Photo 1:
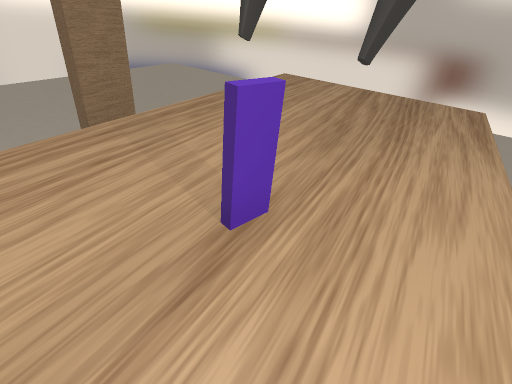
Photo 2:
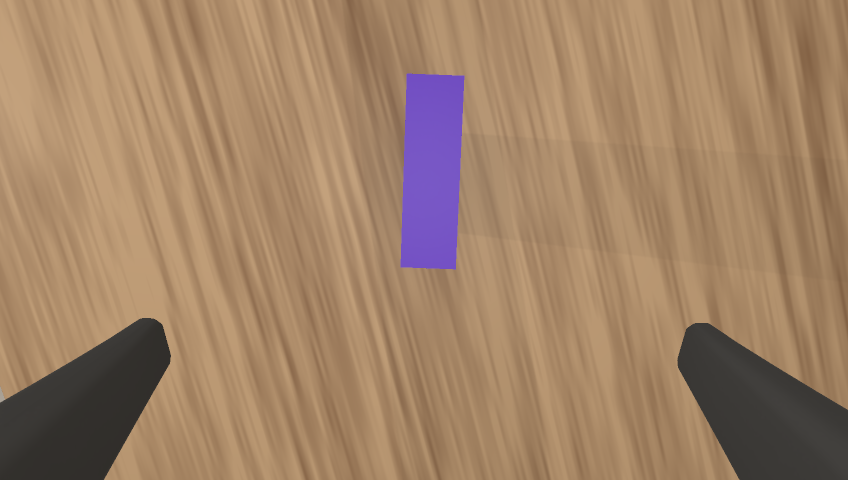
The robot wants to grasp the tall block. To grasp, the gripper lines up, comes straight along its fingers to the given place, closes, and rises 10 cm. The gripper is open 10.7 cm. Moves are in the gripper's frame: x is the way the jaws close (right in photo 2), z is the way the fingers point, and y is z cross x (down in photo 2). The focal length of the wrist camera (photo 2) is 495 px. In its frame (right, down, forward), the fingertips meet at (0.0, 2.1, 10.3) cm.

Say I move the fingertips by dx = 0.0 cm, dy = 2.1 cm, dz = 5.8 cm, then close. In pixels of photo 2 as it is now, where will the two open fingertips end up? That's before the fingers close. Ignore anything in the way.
(261, 284) and (584, 287)

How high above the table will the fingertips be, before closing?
7.9 cm

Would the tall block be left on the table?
Yes
